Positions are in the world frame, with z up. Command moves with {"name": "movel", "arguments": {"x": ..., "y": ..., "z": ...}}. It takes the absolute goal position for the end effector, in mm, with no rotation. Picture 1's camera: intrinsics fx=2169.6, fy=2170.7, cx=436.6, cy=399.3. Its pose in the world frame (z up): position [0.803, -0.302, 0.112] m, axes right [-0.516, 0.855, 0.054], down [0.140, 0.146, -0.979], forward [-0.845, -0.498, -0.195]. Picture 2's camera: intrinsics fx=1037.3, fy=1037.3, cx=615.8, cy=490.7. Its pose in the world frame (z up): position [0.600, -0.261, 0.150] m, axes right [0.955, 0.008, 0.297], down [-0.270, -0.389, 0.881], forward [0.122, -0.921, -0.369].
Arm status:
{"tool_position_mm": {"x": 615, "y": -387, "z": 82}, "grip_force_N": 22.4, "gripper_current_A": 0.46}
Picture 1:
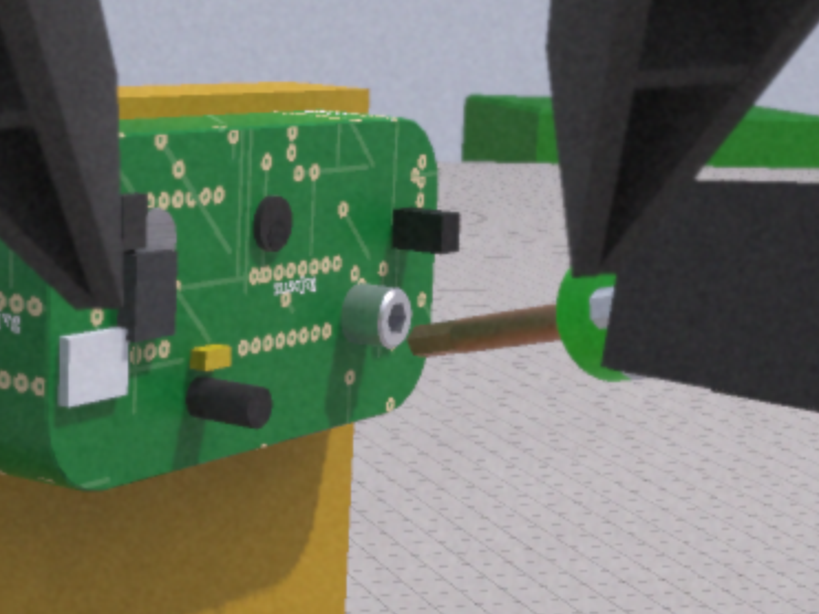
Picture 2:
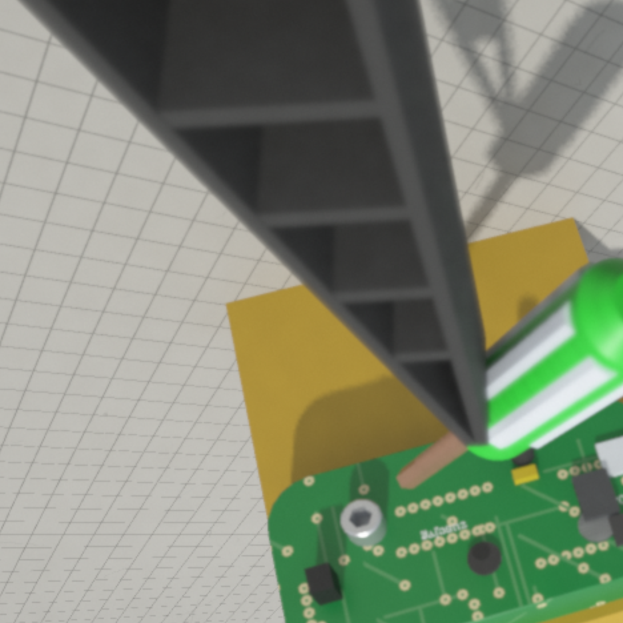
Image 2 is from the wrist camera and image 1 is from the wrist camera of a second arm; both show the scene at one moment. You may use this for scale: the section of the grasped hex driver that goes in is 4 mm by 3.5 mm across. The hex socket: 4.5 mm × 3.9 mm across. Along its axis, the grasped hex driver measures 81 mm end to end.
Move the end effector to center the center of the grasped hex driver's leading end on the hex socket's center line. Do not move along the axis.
{"name": "movel", "arguments": {"x": 604, "y": -387, "z": 82}}

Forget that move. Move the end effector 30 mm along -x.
{"name": "movel", "arguments": {"x": 585, "y": -387, "z": 82}}
